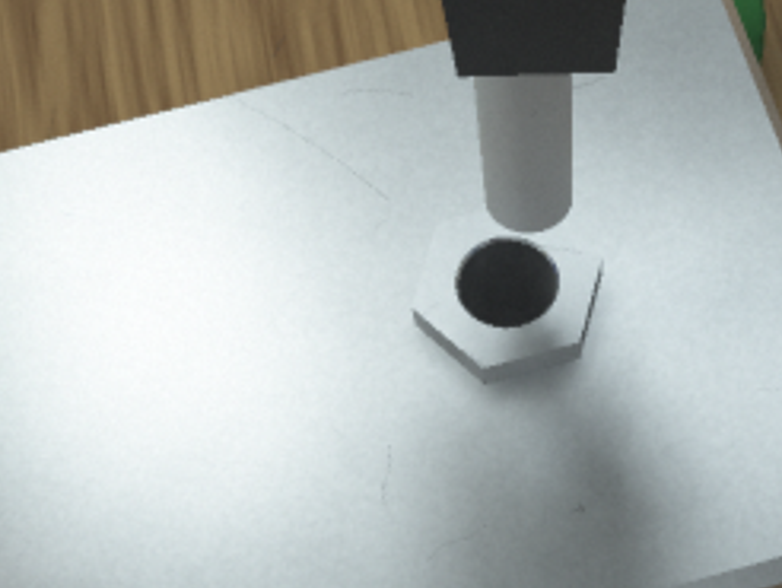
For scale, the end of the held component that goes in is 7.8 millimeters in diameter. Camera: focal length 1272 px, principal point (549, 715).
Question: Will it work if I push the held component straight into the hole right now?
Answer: No. Tilt the held component's rear end 3 degrees nearer to the camera, pivoting on its leading end. Move the held component 3 mm to the left. Then guide it straight in.

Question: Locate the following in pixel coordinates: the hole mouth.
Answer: (507, 281)

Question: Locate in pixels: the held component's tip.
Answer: (528, 196)

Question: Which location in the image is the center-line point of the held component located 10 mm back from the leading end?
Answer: (524, 110)

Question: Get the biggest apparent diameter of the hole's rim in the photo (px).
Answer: 99 px

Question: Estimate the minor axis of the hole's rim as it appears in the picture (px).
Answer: 86 px

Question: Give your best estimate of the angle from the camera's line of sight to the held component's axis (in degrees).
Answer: 41 degrees

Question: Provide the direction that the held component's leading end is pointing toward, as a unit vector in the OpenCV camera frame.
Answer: [0.02, 0.32, 0.95]

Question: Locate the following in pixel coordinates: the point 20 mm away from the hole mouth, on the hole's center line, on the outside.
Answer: (496, 140)

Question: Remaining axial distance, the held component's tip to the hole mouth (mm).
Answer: 13 mm

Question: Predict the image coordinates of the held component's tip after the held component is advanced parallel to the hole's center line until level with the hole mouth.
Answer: (532, 280)

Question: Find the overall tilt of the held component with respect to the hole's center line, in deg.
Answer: 3 degrees
